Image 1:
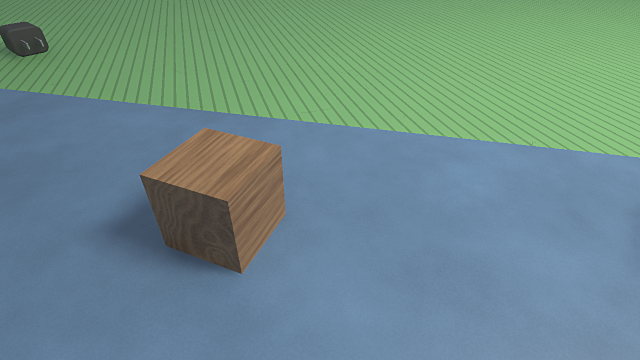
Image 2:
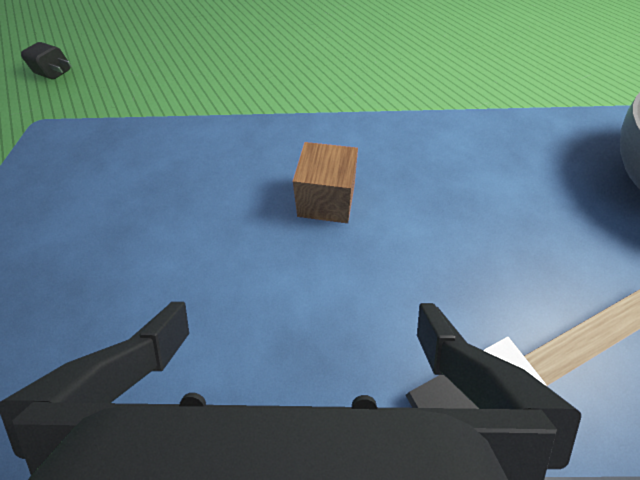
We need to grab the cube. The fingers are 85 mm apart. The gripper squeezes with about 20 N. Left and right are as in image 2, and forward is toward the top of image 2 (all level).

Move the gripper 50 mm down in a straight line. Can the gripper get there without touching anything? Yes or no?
Yes
